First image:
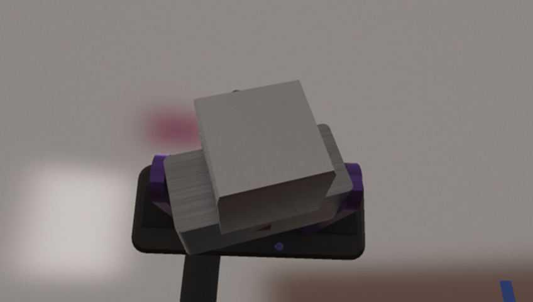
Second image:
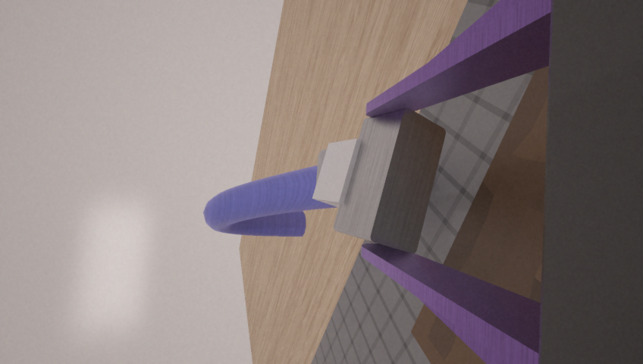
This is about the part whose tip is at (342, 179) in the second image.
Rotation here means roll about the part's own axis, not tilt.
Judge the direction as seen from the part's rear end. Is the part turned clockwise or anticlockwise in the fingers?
Clockwise
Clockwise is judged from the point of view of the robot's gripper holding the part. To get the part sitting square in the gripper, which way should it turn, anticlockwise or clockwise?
Anticlockwise
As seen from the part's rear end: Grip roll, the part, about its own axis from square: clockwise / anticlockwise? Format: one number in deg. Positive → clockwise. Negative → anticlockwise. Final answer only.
16.7
